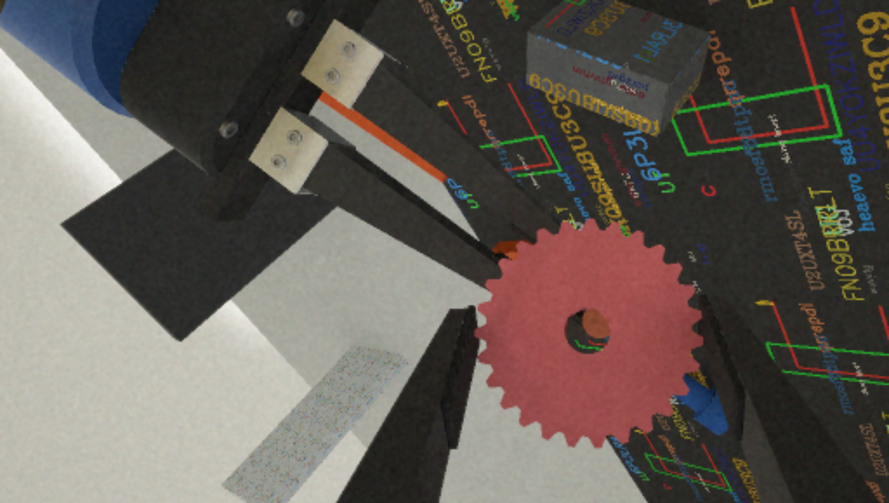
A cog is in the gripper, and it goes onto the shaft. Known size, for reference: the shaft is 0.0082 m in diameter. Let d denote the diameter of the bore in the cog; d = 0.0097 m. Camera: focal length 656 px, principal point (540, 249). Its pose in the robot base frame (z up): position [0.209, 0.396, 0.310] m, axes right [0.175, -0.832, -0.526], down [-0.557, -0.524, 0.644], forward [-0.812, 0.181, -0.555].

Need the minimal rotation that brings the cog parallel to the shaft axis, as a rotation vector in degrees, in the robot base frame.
[-1, -13, 1]

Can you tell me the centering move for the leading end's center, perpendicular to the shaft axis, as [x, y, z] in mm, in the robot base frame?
[0.5, -0.2, -0.5]

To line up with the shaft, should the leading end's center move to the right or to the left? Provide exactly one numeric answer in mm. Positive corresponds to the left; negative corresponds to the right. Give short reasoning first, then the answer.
Leading end at (587, 331), shaft at (599, 321)
Gap along the axis ≈ 14.4 mm
Pushed straight on, it lands at (596, 323)
Its miss has a component of 2.4 px to the left
Scale that way ≈ 4.16 px/mm
Offset = 2.4 / 4.16 = 0.6 mm
So: -0.6

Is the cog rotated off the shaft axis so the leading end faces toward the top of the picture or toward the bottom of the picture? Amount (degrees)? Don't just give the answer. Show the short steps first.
Leading end at (587, 331)
10 mm back along its center line: (587, 329)
If it were straight, that would be at (580, 338)
The difference has a component of 8.5 px toward the top of the picture
At about 4.91 px/mm, that's 8.5 / 4.91 = 1.7 mm
Its back end leans asin(1.7 / 10) = 10° that way, so its leading end points toward the bottom of the picture
So: down, 10 deg

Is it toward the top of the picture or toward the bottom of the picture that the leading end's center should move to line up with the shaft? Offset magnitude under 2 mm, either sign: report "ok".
ok

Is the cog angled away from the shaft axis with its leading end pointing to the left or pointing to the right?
left

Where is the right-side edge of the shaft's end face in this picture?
(616, 321)

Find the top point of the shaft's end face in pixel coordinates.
(599, 304)
